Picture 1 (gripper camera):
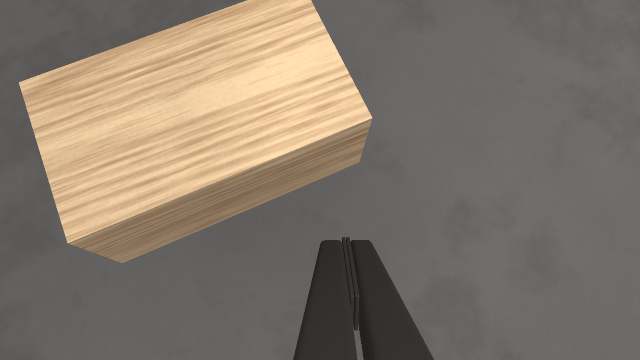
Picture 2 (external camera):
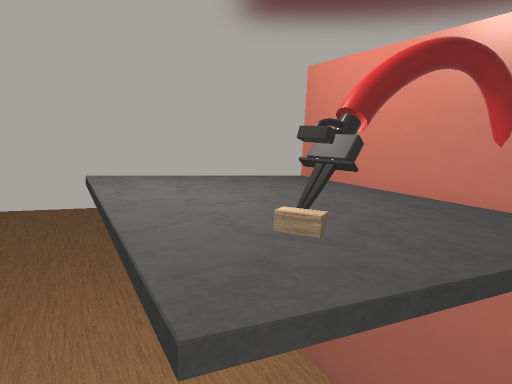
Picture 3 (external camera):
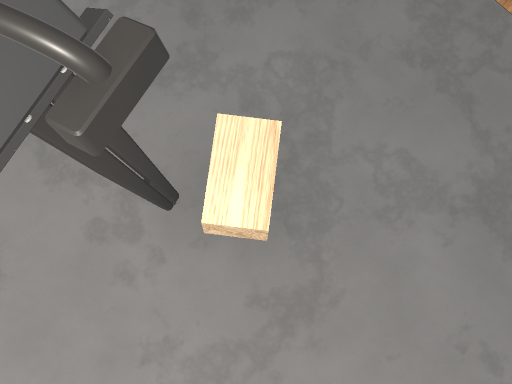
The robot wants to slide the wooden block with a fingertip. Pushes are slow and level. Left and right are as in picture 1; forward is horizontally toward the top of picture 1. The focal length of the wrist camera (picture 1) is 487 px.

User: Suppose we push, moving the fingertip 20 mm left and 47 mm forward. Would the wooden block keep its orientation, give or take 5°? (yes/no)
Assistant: no
